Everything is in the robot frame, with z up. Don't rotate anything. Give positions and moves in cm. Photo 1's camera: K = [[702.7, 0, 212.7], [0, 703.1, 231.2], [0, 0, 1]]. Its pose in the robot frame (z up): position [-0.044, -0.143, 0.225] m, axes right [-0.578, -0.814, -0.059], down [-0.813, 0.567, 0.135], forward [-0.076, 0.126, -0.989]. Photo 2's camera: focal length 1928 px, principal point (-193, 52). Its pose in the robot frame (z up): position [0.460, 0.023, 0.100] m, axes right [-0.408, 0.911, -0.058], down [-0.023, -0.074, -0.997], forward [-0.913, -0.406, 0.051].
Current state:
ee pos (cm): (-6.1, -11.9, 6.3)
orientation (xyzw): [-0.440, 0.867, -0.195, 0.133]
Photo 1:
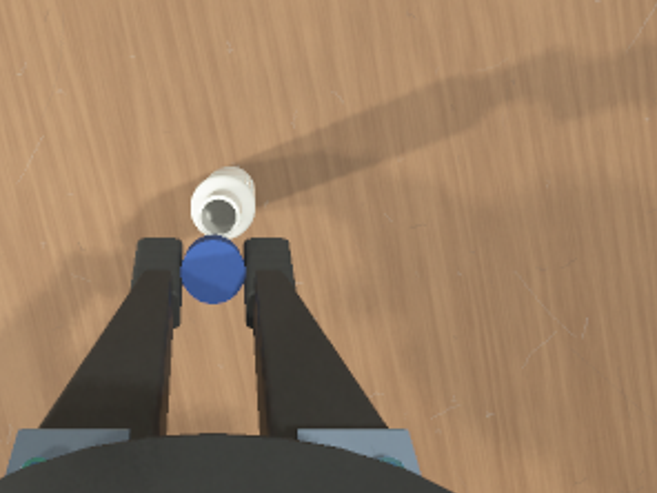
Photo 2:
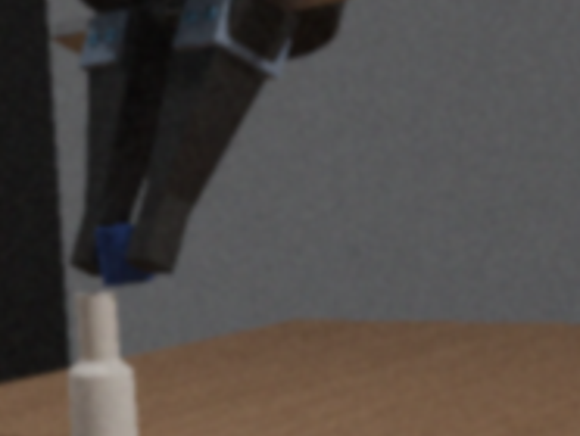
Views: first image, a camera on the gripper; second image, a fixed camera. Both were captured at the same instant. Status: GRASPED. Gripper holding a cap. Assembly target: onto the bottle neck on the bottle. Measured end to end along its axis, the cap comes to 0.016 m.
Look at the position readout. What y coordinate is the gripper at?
-11.9 cm
